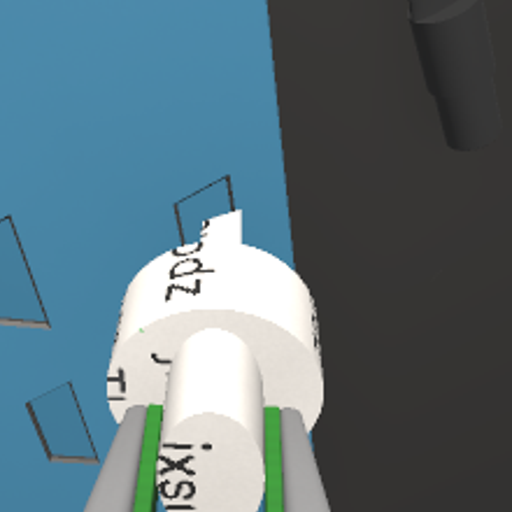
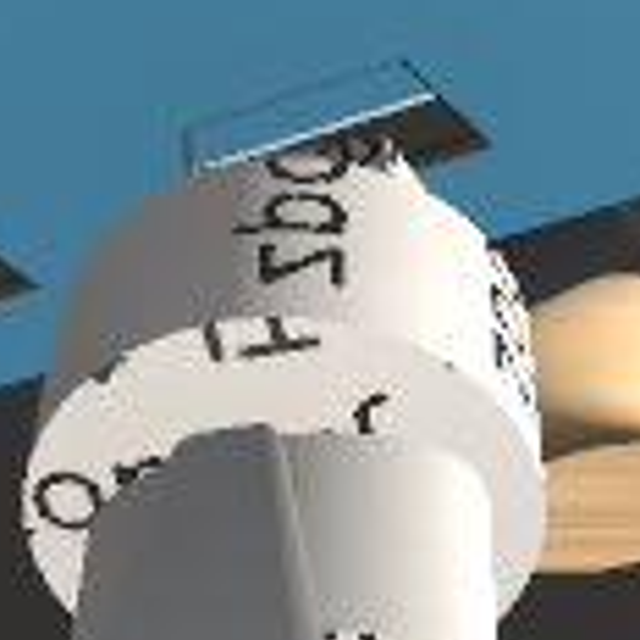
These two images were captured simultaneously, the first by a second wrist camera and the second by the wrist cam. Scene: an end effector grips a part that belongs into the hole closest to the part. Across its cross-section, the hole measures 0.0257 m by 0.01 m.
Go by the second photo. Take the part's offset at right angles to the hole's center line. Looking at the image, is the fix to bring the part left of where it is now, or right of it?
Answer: The fix is to bring it right.

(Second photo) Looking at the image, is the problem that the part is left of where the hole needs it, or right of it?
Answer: It's left of it.

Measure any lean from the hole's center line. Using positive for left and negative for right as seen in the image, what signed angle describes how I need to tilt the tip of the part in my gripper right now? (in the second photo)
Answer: 3°

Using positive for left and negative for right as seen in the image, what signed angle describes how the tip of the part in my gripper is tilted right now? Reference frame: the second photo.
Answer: -3°

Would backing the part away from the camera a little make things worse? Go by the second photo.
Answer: Yes

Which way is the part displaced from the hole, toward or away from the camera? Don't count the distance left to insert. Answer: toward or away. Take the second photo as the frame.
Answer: away

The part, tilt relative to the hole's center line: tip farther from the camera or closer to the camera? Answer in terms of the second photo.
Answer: farther

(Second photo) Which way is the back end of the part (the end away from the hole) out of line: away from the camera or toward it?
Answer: Toward it

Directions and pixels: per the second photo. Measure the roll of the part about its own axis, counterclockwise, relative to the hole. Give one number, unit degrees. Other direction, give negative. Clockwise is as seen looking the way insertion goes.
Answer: -8

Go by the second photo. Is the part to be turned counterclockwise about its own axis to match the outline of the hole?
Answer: yes
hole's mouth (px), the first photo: (210, 242)
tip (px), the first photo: (221, 255)
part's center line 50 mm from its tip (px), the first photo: (212, 438)
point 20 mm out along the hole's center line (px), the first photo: (222, 300)
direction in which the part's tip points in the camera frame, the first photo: [0.02, -0.66, 0.75]
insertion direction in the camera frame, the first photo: [-0.12, -0.64, 0.75]
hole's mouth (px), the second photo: (315, 146)
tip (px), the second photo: (299, 186)
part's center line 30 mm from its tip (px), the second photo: (289, 420)
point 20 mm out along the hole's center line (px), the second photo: (322, 317)
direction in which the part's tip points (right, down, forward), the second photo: [0.02, -0.66, 0.75]
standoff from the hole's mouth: 2.3 mm
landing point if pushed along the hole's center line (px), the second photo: (299, 168)
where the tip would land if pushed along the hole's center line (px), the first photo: (220, 249)
